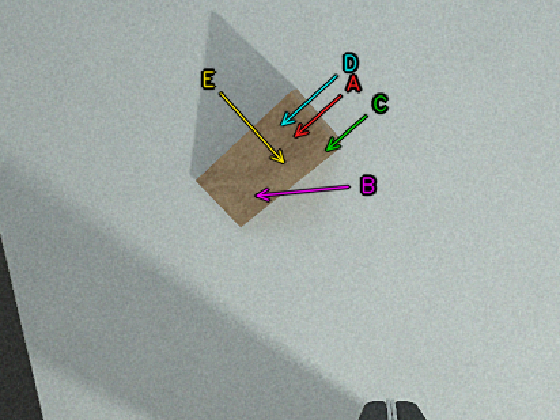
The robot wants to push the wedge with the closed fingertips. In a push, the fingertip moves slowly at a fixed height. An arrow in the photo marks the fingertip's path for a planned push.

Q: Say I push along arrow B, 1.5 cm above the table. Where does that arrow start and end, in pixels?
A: From (348, 186) to (257, 195)

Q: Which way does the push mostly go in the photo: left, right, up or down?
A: left

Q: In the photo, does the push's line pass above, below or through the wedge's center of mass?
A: Below it

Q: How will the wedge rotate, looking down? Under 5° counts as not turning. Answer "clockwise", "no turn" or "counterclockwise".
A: clockwise
